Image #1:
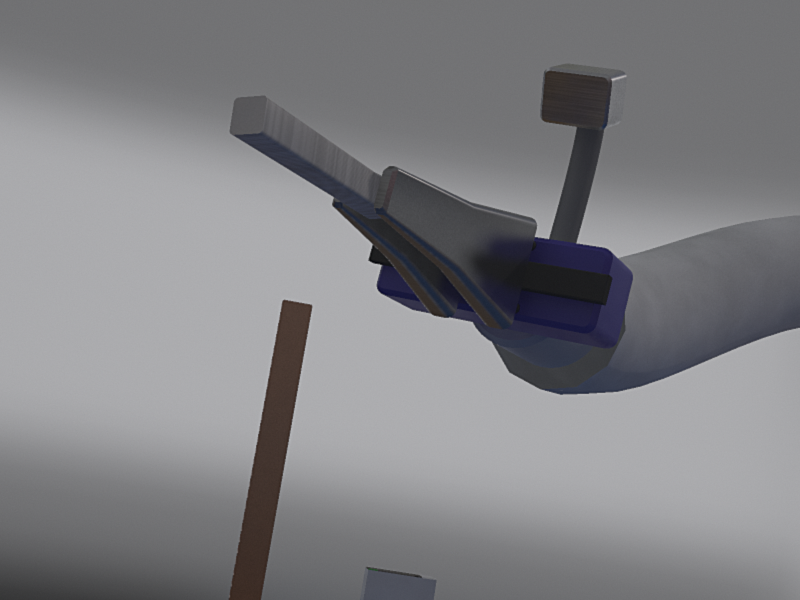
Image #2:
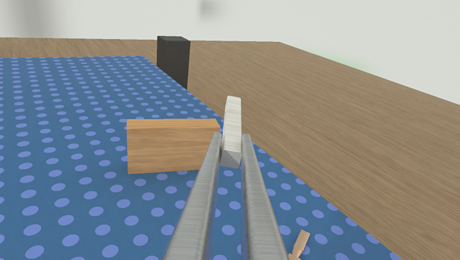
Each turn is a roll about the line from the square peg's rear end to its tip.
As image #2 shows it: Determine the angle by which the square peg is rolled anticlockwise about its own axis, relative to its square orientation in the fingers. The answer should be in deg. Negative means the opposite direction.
-9

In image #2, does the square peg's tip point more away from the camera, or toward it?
Away
